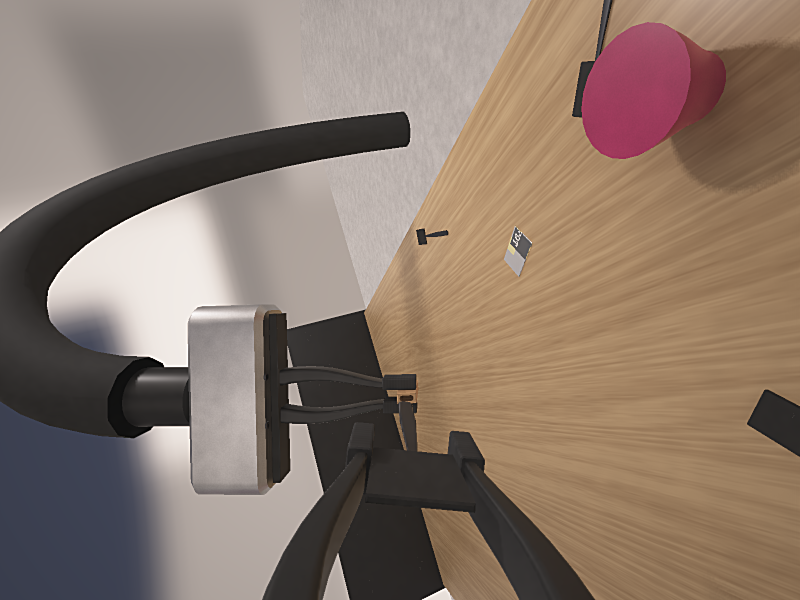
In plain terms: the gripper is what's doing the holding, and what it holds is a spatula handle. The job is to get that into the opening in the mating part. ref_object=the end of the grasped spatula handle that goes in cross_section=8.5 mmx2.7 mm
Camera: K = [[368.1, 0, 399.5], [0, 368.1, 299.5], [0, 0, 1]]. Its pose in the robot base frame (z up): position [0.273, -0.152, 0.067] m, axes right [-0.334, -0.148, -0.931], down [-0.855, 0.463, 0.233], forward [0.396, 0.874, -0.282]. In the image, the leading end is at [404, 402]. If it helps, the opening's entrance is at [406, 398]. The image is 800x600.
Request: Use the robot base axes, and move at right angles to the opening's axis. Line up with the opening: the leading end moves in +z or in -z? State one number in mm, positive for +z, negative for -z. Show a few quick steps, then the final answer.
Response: Move right ≈ -0.2 mm, along [-0.36, -0.22, -0.91]
Move down in the image ≈ 2.1 mm, along [-0.86, 0.45, 0.24]
z: -0.2 × -0.91 + 2.1 × 0.24 = 0.7 mm
Answer: 0.7

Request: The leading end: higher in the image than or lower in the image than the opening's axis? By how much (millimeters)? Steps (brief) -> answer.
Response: Leading end at [404, 402], opening at [406, 398]
Gap along the axis ≈ 19.3 mm
Pushed straight in, it lands at [406, 395]
Its miss has a component of 3.0 px up in the image
Scale that way ≈ 1.45 px/mm
Offset = 3.0 / 1.45 = 2.1 mm
Answer: 2.1 mm higher

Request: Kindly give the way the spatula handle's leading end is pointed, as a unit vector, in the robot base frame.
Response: [0.33, 0.91, -0.25]

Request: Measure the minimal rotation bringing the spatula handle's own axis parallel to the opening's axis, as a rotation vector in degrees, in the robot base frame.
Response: [-6, 2, -2]

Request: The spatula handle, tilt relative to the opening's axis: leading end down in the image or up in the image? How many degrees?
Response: 4° down

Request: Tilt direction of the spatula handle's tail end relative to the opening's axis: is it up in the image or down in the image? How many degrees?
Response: 4° up

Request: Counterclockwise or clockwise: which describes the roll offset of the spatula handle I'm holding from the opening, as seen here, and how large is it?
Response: Clockwise, 10°.

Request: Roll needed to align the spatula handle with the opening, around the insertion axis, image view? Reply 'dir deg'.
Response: ccw 10

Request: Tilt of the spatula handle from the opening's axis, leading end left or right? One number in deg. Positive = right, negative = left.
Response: -6

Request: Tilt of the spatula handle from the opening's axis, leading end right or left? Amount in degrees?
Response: 6° left

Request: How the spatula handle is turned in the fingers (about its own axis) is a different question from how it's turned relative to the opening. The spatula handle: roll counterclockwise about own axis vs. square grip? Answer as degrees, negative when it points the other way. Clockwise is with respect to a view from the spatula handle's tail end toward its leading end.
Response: 0

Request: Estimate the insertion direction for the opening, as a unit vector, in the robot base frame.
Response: [0.36, 0.87, -0.35]
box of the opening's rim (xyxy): [399, 395, 413, 401]
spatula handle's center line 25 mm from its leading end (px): [406, 411]
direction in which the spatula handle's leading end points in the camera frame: [-0.02, 0.08, 1.00]
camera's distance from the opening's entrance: 26.3 cm
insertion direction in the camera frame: [0.08, 0.01, 1.00]
